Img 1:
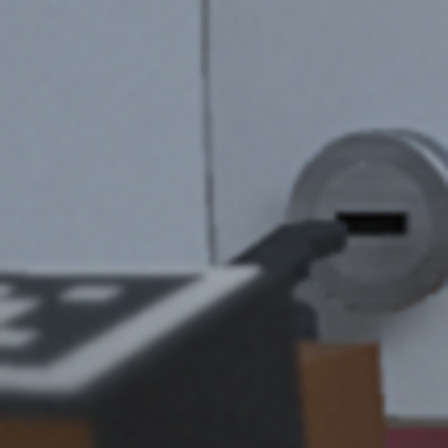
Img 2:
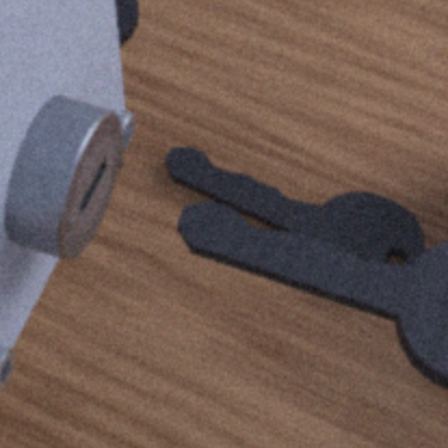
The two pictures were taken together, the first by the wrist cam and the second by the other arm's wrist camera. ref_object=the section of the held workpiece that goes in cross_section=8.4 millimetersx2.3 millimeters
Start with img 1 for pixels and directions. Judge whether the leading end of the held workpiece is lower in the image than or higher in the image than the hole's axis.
Higher
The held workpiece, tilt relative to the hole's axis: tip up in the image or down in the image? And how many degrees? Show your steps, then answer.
Tip at (325, 229)
10 mm back along its center line: (298, 250)
If it were straight, that would be at (293, 239)
The difference has a component of 12.0 px down in the image
At about 9.88 px/mm, that's 12.0 / 9.88 = 1.2 mm
Its rear end leans asin(1.2 / 10) = 7° that way, so its tip points up in the image
So: Up, 7°
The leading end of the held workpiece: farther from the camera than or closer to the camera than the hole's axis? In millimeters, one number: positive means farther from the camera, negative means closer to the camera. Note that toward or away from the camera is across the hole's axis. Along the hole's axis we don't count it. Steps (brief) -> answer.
Img 1: tip at (325, 229), hole at (372, 223)
Img 2: tip at (180, 217), hole at (93, 185)
Let g be the gap along the axis, d the offset away from img 1's camera, and s the offset downward in img 1
s ≈ -1.0 mm
In img 1 it looks 5.0 mm out along the axis: 0.31 g + 0.95 d + 0.01 s = 5.0
In img 2 it looks 12.7 mm out along the axis: 0.96 g - 0.07 d + 0.28 s = 12.7
Solving: g = 13.6 mm, d = 0.8 mm
So: 0.8
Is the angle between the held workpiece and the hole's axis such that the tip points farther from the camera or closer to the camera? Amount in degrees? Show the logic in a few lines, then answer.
Tip at (325, 229)
10 mm back along its center line: (298, 250)
If it were straight, that would be at (293, 239)
The difference has a component of 0.5 px closer to the camera
At about 9.12 px/mm, that's 0.5 / 9.12 = 0.1 mm
Its rear end leans asin(0.1 / 10) = 1° that way, so its tip points farther from the camera
So: Farther, 1°
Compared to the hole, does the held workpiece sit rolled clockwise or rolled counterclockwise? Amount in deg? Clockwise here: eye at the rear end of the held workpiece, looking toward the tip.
0°
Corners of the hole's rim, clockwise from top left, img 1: (335, 211), (408, 210), (409, 235), (336, 235)
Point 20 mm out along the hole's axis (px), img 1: (316, 242)
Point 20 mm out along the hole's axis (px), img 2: (226, 227)
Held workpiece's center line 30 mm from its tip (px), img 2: (389, 287)
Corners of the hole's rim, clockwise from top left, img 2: (105, 155), (106, 167), (80, 217), (79, 205)
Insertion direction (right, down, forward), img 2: [-0.94, -0.25, 0.23]
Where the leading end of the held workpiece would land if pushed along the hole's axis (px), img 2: (89, 189)
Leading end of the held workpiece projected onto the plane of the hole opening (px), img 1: (363, 217)
